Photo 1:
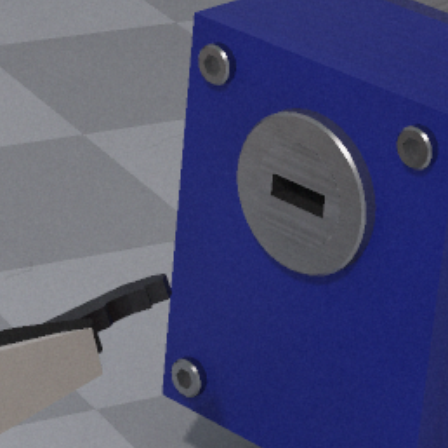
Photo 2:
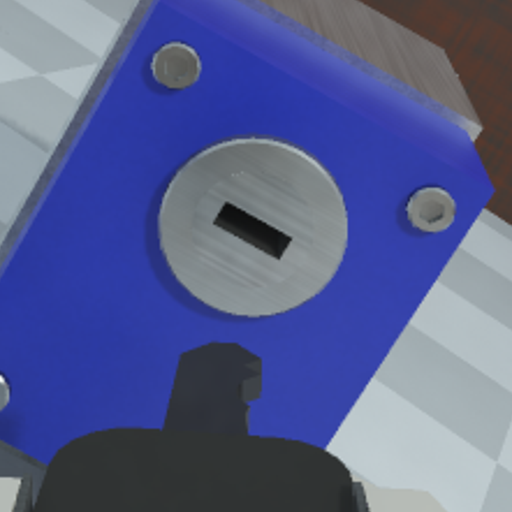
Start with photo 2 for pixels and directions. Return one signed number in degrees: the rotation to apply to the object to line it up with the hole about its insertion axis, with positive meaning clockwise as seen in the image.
28
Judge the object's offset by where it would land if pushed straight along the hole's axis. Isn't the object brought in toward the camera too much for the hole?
No
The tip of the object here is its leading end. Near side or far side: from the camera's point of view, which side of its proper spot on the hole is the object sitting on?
Far side
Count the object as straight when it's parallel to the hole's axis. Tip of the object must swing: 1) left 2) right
1
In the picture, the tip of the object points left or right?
right
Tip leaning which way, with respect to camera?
Toward the camera.
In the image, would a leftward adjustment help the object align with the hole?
No
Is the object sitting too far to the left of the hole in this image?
Yes
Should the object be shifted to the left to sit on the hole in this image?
No
